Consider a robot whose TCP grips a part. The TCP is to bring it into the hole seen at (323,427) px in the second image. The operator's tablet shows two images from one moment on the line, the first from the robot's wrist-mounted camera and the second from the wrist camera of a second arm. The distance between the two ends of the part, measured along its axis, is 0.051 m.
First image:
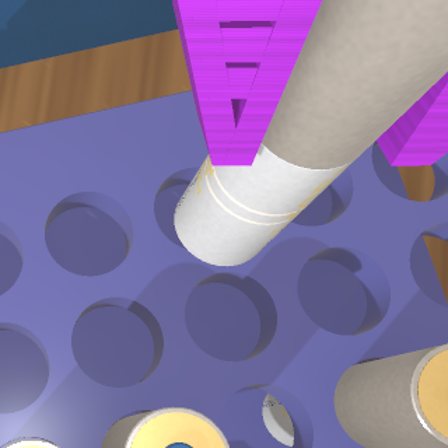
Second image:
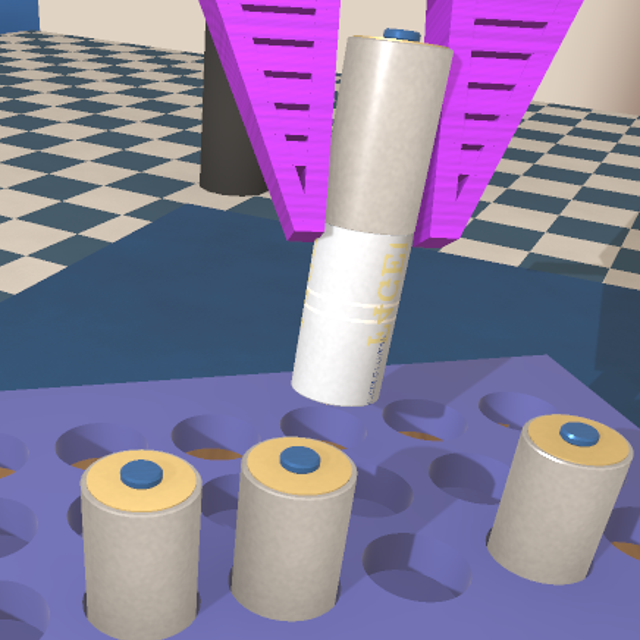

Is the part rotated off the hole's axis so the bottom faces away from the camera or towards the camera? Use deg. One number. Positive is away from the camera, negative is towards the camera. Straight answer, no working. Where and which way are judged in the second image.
-8
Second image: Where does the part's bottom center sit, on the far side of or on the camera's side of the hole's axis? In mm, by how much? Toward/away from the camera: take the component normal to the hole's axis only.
Camera's side, 6.8 mm
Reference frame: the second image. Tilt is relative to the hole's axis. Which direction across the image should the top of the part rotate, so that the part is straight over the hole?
Left
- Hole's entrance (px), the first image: (198, 208)
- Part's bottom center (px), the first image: (219, 224)
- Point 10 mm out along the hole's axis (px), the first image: (217, 184)
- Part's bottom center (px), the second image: (334, 391)
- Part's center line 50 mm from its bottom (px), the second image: (400, 41)
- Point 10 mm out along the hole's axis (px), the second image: (330, 376)
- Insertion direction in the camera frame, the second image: [-0.05, 0.81, 0.59]
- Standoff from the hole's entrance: 10.7 mm
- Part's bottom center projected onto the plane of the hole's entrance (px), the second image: (326, 447)
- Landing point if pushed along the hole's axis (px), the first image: (198, 246)
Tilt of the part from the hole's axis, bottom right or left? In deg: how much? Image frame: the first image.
Left, 4 deg
